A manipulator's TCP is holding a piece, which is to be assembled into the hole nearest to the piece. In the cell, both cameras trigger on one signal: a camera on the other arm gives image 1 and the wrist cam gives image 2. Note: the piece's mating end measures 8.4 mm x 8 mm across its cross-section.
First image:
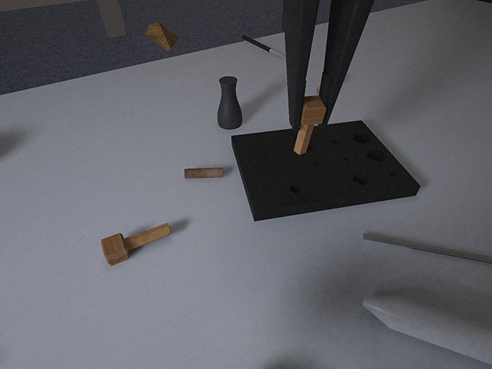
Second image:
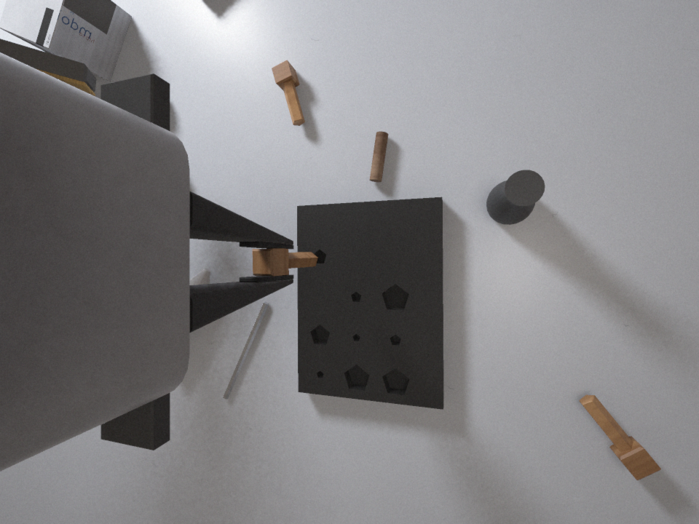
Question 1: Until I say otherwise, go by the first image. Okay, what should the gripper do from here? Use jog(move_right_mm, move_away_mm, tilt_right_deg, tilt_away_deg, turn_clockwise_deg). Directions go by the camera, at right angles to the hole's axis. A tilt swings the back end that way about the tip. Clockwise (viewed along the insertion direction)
jog(0.9, -7.4, -6, 9, 0)
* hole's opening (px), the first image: (295, 188)
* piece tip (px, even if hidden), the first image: (299, 150)
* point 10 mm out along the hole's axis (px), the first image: (297, 178)
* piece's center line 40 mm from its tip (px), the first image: (312, 103)
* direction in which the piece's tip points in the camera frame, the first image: [-0.06, 0.61, 0.79]
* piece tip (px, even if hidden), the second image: (312, 259)
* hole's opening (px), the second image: (319, 257)
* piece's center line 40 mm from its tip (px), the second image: (262, 262)
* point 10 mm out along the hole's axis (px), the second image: (313, 256)
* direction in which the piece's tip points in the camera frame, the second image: [0.46, -0.03, 0.89]
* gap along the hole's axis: 28.6 mm
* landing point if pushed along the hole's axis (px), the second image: (329, 260)
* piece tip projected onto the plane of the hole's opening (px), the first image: (295, 181)
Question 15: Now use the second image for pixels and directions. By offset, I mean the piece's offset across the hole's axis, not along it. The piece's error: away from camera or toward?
Toward the camera.
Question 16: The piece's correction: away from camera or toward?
Away from the camera.
